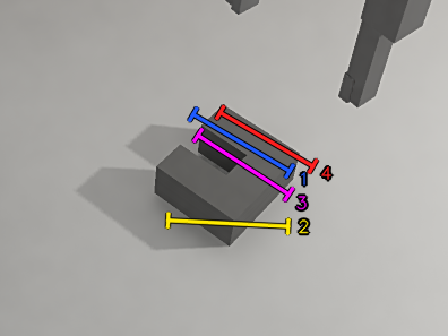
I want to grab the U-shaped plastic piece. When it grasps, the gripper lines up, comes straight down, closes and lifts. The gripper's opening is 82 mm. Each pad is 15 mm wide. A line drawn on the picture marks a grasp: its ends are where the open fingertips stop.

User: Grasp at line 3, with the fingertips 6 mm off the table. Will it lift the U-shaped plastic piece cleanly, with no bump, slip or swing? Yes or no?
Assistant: Yes
